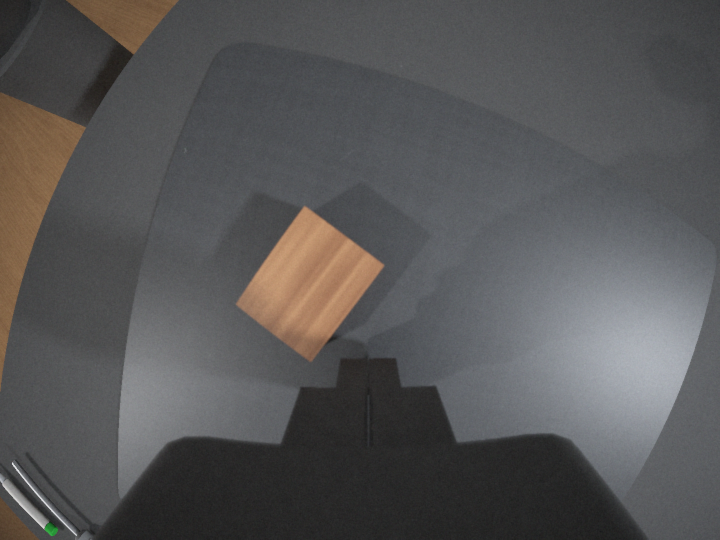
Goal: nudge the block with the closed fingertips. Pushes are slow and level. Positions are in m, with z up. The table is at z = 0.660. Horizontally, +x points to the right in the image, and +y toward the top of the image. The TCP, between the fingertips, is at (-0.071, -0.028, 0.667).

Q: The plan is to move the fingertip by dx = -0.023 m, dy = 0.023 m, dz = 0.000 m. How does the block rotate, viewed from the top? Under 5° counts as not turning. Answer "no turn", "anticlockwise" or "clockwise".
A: clockwise
